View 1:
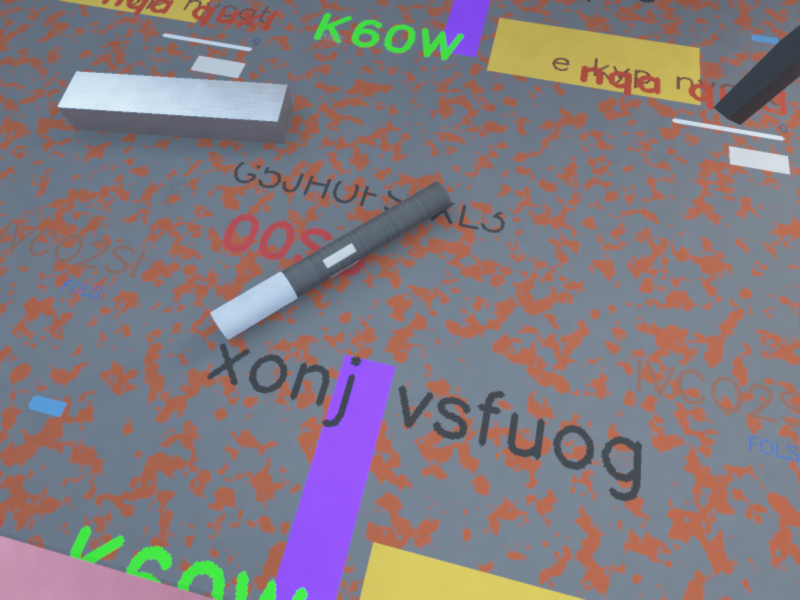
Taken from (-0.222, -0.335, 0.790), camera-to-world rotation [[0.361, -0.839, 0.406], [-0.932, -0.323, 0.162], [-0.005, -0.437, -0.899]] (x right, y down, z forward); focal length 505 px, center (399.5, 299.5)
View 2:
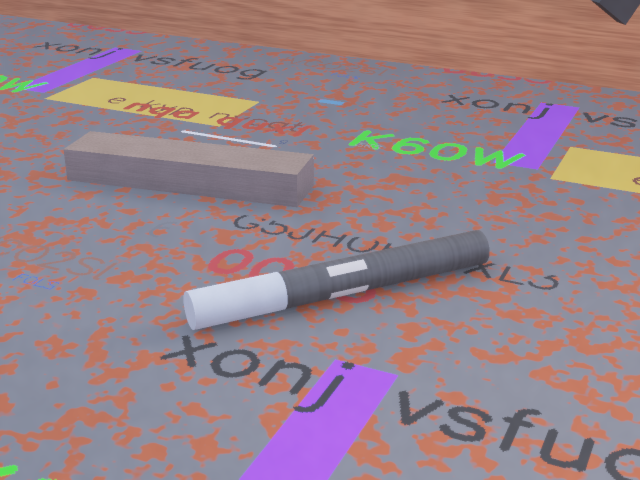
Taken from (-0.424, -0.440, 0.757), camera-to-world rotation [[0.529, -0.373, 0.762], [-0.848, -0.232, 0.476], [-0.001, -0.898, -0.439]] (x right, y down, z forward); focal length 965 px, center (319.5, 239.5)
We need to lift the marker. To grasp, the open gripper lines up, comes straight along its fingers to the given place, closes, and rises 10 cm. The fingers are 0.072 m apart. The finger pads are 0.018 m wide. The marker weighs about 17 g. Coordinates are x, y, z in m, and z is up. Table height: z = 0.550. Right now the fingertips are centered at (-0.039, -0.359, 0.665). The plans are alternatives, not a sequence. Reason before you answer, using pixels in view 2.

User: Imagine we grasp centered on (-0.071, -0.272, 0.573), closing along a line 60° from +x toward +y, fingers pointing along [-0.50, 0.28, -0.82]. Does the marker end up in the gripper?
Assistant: Open fingertips: (376, 198) and (467, 259)
Their height above the table: 0.023 m
Way in: clear.
Between the pads: nothing. They close 0.002 m short of it.
Answer: No.

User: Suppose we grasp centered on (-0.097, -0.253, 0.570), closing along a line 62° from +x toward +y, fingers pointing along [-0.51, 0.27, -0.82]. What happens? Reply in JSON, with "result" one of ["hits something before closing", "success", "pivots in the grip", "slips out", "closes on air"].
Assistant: Open fingertips: (311, 215) and (399, 278)
Their height above the table: 0.020 m
Way in: clear.
The fingers overlap it by 0.001 m from their tips.
They meet a corner or a slope.
That's too steep for friction to hold.
Answer: {"result": "slips out"}
